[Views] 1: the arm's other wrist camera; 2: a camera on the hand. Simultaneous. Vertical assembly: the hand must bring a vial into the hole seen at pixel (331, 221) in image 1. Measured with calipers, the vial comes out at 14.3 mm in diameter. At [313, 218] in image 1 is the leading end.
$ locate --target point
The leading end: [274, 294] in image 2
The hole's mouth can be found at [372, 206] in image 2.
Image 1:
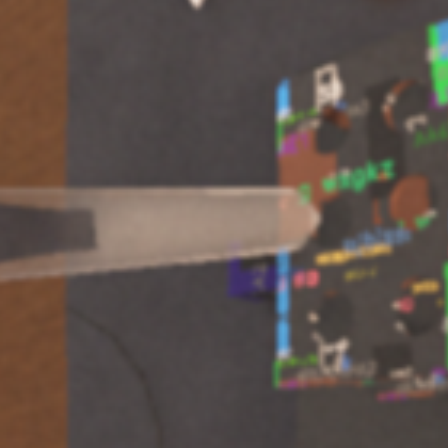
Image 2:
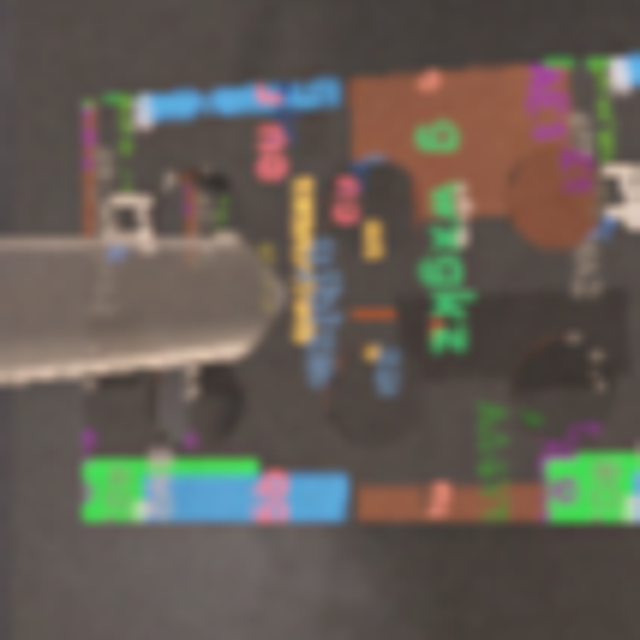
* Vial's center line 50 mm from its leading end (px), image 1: [183, 225]
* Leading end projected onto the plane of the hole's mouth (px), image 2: [322, 310]
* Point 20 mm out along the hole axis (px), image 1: [284, 205]
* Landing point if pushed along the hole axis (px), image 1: [375, 239]
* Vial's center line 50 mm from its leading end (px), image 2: [31, 308]
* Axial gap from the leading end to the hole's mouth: 26 mm

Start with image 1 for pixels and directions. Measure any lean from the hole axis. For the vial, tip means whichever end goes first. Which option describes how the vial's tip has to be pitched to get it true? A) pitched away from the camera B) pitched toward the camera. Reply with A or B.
B

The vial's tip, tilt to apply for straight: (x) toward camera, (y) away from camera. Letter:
x

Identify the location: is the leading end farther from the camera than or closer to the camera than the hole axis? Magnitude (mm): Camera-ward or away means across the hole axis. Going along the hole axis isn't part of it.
Closer, 16 mm

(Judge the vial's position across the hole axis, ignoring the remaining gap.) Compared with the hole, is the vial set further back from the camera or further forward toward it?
Further forward

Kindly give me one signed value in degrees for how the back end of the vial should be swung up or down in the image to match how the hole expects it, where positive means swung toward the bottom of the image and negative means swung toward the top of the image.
-11°

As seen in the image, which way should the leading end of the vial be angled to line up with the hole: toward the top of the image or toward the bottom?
bottom
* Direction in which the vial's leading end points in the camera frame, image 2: [0.68, 0.00, 0.74]

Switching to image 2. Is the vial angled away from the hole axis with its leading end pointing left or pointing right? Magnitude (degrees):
Right, 16°

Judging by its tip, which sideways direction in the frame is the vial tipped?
Right

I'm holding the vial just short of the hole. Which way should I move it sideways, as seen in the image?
Right.
